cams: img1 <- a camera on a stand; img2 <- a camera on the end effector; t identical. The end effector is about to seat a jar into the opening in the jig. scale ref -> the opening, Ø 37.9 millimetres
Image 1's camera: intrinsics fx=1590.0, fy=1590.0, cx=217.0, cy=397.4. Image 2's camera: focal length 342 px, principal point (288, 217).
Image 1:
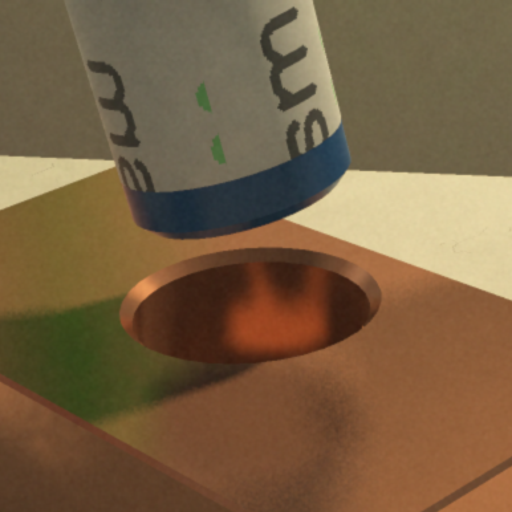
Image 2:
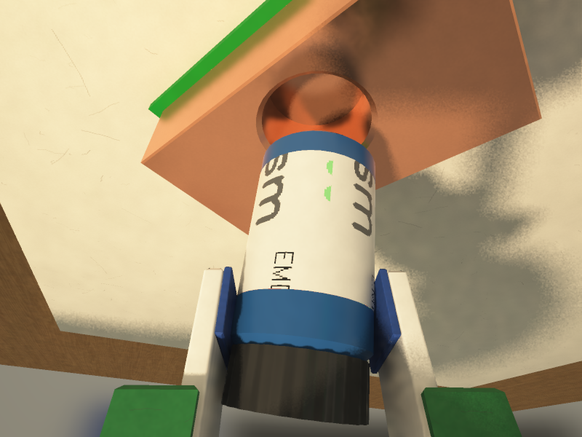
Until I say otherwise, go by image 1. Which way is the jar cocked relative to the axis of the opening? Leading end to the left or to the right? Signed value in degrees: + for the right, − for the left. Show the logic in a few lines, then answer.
Leading end at (243, 198)
20 mm back along its center line: (208, 72)
If it were straight, that would be at (233, 71)
The difference has a component of 25.1 px to the left
At about 6.81 px/mm, that's 25.1 / 6.81 = 3.7 mm
Its rear end leans asin(3.7 / 20) = 11° that way, so its leading end points to the right
=> +11
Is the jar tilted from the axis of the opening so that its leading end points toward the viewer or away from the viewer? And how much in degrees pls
4° toward
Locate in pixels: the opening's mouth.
(249, 301)
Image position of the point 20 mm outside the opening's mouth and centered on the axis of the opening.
(240, 183)
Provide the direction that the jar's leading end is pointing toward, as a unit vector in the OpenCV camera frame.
[0.26, 0.87, 0.41]
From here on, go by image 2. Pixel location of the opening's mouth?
(316, 127)
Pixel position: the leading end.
(318, 163)
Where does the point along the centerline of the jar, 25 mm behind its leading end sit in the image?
(311, 236)
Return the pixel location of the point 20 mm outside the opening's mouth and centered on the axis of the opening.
(316, 169)
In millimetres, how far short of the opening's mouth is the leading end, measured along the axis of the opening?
17.8 mm
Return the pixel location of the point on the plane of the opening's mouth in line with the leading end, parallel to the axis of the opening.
(318, 127)
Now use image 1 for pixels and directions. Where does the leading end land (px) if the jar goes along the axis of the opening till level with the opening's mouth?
(252, 303)
